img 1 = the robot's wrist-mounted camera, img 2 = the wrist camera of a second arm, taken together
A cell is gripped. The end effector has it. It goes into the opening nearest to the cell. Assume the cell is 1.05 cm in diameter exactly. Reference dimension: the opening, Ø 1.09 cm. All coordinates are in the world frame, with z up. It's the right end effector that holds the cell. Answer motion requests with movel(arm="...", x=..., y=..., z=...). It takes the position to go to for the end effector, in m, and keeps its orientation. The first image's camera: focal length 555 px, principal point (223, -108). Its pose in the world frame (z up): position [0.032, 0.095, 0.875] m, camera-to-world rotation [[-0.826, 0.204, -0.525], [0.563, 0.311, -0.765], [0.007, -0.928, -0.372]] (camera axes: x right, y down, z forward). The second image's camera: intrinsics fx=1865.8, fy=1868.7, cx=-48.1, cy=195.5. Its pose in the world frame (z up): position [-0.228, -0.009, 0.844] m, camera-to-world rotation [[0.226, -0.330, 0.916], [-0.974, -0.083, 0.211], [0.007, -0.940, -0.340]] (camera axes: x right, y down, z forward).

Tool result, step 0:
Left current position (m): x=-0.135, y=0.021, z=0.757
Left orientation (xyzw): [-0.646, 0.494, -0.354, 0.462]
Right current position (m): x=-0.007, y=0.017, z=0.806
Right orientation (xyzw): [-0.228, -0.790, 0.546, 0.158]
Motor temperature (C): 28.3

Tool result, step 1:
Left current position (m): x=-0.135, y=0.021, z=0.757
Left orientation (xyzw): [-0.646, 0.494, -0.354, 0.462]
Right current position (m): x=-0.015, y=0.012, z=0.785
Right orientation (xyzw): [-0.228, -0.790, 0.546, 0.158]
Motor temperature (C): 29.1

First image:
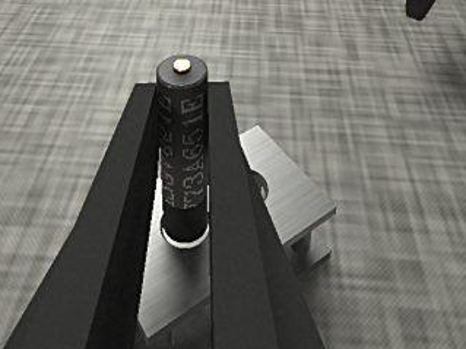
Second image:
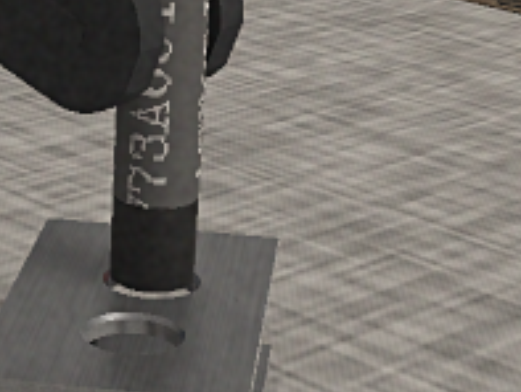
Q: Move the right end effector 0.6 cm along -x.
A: movel(arm="right", x=-0.021, y=0.012, z=0.785)
